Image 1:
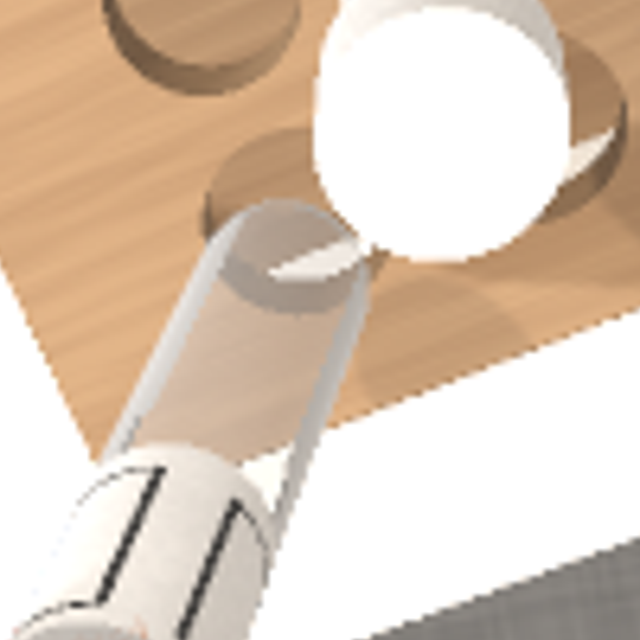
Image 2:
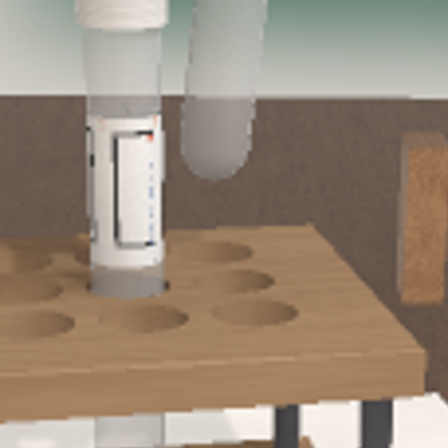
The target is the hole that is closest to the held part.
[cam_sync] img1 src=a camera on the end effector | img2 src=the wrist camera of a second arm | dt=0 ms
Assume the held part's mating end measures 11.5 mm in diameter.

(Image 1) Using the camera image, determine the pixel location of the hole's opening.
[298, 222]

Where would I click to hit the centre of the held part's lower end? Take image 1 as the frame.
[294, 261]

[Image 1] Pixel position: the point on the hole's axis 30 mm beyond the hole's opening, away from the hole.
[283, 383]

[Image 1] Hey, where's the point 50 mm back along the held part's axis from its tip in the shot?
[159, 575]

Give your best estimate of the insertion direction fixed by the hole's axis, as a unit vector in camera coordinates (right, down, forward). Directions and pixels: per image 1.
[0.09, -0.54, 0.84]

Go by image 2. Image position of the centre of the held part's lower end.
[210, 177]

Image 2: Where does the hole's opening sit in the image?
[213, 252]

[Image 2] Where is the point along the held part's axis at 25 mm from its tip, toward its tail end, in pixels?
[228, 23]

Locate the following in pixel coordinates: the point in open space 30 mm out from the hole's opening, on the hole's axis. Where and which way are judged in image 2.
[213, 71]

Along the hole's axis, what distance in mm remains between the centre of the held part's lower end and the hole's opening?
13.1 mm

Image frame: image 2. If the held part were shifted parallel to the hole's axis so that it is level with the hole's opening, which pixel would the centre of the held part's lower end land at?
[210, 255]

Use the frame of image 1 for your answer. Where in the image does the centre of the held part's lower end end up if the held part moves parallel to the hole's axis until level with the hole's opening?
[300, 196]

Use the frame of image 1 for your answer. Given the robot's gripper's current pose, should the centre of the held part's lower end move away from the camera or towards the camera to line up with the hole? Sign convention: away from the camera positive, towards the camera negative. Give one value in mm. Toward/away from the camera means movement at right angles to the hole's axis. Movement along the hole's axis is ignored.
1.9

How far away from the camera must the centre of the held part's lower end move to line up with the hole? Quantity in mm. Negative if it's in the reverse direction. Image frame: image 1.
1.9

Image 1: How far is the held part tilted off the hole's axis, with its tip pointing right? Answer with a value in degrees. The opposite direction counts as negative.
7

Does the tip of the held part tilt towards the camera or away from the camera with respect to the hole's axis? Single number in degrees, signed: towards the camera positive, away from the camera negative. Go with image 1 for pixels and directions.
1
